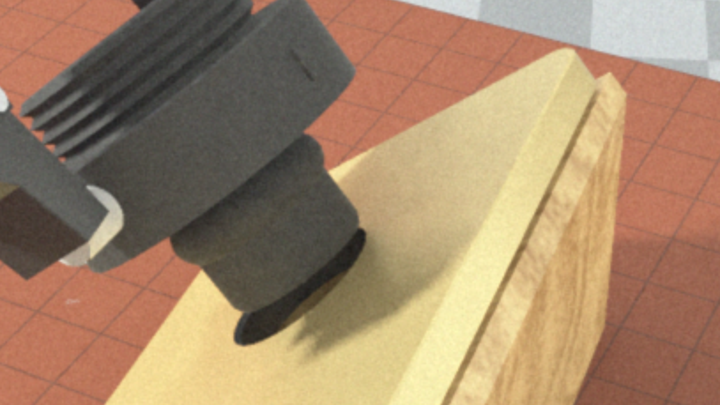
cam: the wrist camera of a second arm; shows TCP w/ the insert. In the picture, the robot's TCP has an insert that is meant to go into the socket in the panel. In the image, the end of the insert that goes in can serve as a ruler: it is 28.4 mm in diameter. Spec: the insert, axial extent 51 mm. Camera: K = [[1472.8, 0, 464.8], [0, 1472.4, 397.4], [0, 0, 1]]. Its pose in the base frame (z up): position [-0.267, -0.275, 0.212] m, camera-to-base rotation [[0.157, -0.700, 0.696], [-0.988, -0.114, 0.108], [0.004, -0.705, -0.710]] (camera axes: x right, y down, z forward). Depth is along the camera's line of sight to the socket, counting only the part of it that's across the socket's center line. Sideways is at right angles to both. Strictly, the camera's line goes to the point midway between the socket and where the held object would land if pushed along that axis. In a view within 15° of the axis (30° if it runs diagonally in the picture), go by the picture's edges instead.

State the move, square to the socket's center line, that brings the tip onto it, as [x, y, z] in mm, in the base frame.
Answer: [-2.8, 1.0, -0.4]
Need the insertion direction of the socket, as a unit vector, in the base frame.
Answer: [-0.10, -0.62, -0.78]
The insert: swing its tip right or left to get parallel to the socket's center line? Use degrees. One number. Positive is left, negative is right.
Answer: -3.1
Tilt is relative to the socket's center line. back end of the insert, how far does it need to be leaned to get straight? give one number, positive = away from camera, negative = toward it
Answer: -4.3°
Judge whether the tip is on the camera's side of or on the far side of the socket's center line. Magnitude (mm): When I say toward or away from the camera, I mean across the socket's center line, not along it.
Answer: 2 mm to the far side
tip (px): (299, 264)
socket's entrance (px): (299, 285)
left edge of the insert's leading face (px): (240, 310)
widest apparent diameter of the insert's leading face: 149 px
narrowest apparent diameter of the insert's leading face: 31 px
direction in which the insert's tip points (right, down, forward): [0.57, 0.75, 0.34]
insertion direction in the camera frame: [0.59, 0.69, 0.41]
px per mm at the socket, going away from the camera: 1.6
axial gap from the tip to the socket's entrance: 2 mm
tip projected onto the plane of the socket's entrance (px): (307, 274)
